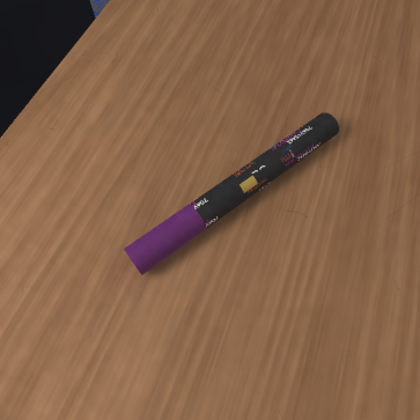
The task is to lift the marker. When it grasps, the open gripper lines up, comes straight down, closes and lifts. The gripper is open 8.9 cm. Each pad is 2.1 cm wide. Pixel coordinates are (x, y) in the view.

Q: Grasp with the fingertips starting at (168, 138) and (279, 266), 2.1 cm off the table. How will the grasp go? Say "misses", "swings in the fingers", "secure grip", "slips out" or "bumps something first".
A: misses
